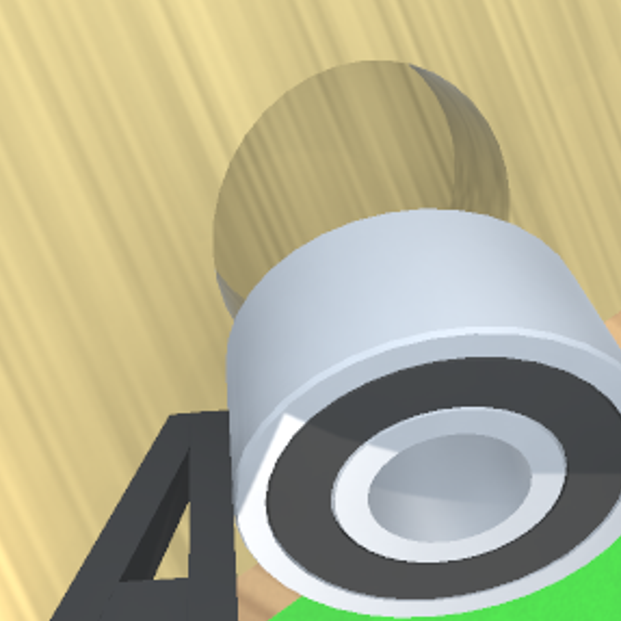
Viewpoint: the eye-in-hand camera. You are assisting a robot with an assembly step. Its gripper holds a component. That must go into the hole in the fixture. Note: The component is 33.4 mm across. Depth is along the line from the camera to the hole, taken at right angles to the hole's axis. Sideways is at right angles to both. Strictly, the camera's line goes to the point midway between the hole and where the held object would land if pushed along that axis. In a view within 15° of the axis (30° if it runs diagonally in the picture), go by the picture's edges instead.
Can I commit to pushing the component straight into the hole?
No. Tilt the component's back end 20 degrees right and 9 degrees towards the camera, pivoting on its leading end. Shift the component 5.3 mm right and 6.2 mm towards the camera. Then push it straight in.

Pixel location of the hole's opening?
[369, 221]

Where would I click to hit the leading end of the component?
[406, 352]

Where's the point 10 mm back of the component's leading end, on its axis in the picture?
[446, 480]

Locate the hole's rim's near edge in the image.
[273, 102]

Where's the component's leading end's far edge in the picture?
[494, 443]

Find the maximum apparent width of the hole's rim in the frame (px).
333

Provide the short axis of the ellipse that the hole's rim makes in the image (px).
287

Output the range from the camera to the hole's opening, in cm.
7.6 cm

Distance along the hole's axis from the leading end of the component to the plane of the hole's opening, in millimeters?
8.0 mm

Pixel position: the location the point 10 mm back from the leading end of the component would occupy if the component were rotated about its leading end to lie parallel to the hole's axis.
[471, 440]

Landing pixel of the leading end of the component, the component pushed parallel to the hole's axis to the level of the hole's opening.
[367, 300]

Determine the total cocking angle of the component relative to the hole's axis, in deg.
22
